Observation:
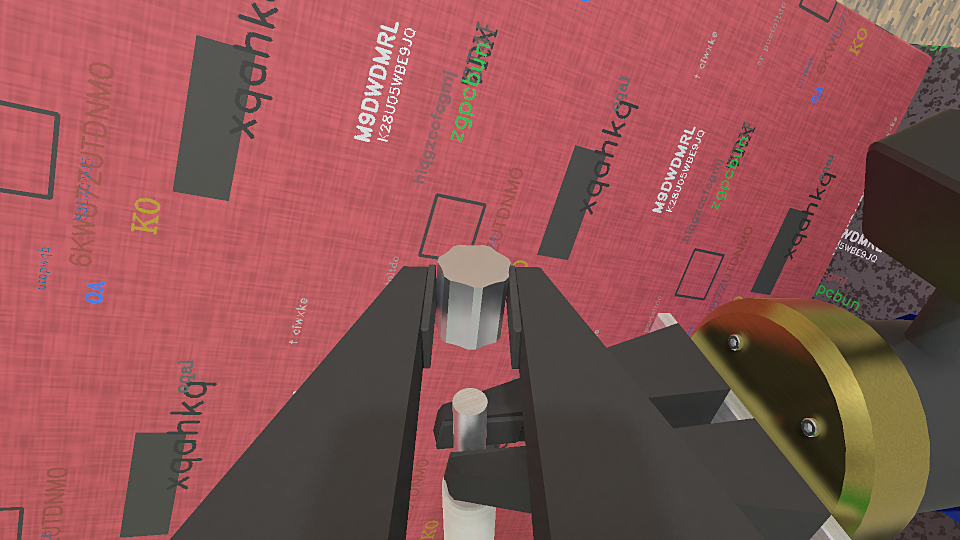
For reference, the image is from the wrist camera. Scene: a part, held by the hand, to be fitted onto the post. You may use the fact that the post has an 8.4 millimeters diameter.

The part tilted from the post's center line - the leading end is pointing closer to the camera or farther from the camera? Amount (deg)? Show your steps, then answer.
Leading end at (468,326)
10 mm back along its center line: (472,291)
If it were straight, that would be at (468,292)
The difference has a component of 1.3 px farther from the camera
At about 3.06 px/mm, that's 1.3 / 3.06 = 0.4 mm
Its tail end leans asin(0.4 / 10) = 2° that way, so its leading end points closer to the camera
Final answer: Closer, 2°
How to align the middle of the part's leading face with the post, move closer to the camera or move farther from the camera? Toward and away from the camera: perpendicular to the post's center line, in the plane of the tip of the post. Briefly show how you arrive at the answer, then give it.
Leading end at (468,326), post at (470,401)
Gap along the axis ≈ 20.7 mm
Pushed straight on, it lands at (468,387)
Its miss has a component of 13.9 px farther from the camera
Scale that way ≈ 3.25 px/mm
Offset = 13.9 / 3.25 = 4.3 mm
Final answer: Closer
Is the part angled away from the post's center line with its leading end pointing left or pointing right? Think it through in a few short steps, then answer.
Leading end at (468,326)
10 mm back along its center line: (472,291)
If it were straight, that would be at (468,292)
The difference has a component of 3.3 px right
At about 4.7 px/mm, that's 3.3 / 4.7 = 0.7 mm
Its tail end leans asin(0.7 / 10) = 4° that way, so its leading end points left
Final answer: Left
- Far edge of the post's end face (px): (470,387)
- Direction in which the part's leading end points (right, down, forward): [-0.08, 0.81, 0.59]
